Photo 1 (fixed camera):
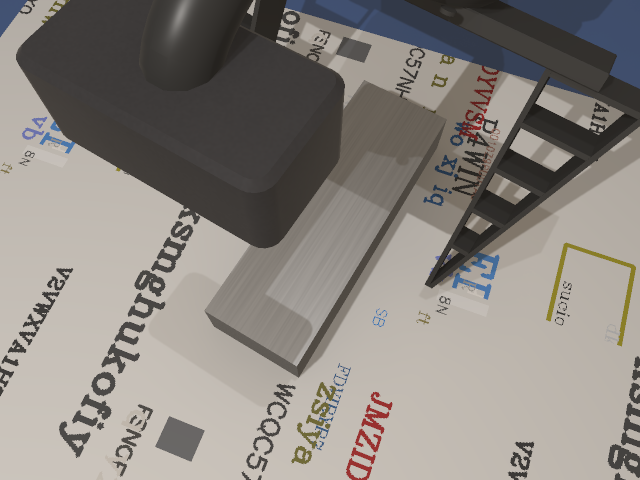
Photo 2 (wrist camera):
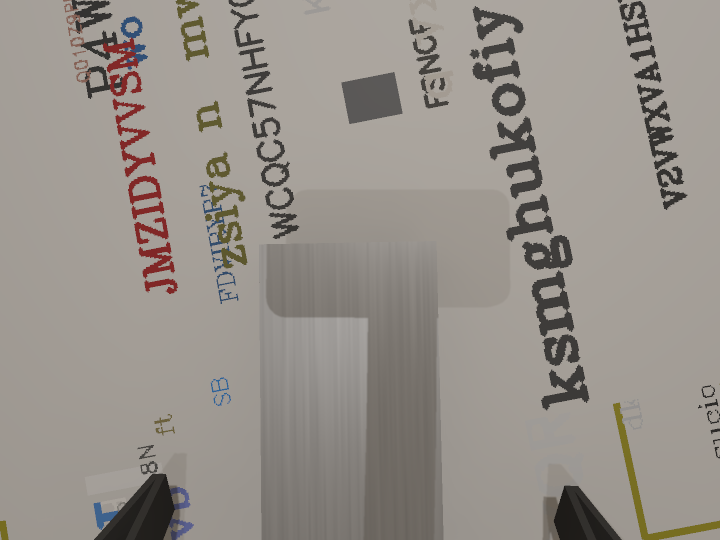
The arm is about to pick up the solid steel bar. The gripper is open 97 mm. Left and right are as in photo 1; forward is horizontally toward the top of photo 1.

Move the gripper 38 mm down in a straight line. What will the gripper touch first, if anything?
The table
